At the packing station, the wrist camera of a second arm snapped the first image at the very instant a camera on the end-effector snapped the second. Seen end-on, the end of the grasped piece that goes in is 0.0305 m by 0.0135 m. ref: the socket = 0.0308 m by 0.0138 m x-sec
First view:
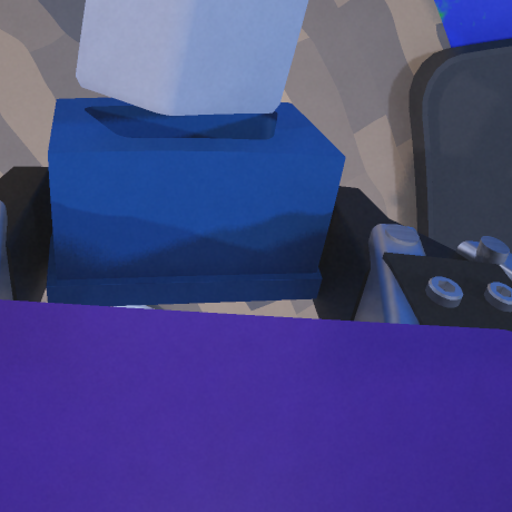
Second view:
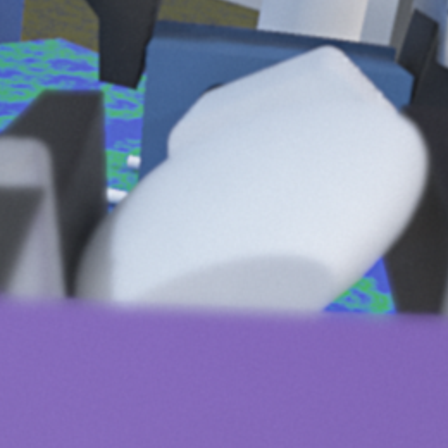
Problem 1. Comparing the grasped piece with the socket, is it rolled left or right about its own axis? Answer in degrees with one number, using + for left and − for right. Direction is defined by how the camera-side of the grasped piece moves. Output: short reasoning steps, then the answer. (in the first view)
Across its leading end, its midline runs from [105, 99] to [264, 97]
Matched to the socket, that would run from [89, 82] to [290, 114]
So it's rolled about 29° right
So: -29

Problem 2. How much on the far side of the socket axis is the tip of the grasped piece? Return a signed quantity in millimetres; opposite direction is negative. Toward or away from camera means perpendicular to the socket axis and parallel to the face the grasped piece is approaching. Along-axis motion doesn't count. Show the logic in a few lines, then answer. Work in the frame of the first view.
The first view: leading end at [195, 96], socket at [190, 120]
The second view: leading end at [283, 111], socket at [273, 134]
Let g be the gap along the axis, d the offset away from the first view's camera, and s the offset to the right in the first view
s ≈ 0.4 mm
In the first view it looks 3.4 mm out along the axis: 0.94 g + 0.33 d = 3.4
In the second view it looks -2.8 mm out along the axis: 0.25 g + 0.83 d - 0.5 s = -2.8
Solving: g = 5.3 mm, d = -4.7 mm
So: -4.7

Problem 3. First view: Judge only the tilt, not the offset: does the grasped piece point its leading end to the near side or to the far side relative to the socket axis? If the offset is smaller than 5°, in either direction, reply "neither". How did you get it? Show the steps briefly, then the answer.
Leading end at [195, 96]
10 mm back along its center line: [210, 26]
If it were straight, that would be at [200, 24]
The difference has a component of 0.3 px to the far side
At about 1.18 px/mm, that's 0.3 / 1.18 = 0.3 mm
Its rear end leans asin(0.3 / 10) = 2° that way, so its leading end points to the near side
So: neither

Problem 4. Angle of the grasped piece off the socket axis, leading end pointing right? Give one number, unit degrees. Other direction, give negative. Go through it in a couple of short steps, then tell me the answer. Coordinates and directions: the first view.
Leading end at [195, 96]
10 mm back along its center line: [210, 26]
If it were straight, that would be at [200, 24]
The difference has a component of 10.7 px right
At about 7.85 px/mm, that's 10.7 / 7.85 = 1.4 mm
Its rear end leans asin(1.4 / 10) = 8° that way, so its leading end points left
So: -8
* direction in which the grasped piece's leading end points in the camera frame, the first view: [-0.16, 0.77, 0.62]
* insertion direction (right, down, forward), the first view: [-0.02, 0.77, 0.64]
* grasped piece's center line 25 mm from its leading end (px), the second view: [268, 155]
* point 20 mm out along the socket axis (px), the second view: [282, 172]
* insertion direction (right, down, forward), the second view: [0.08, -0.41, 0.91]
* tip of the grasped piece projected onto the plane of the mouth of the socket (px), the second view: [280, 104]
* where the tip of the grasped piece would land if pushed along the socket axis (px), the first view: [192, 132]
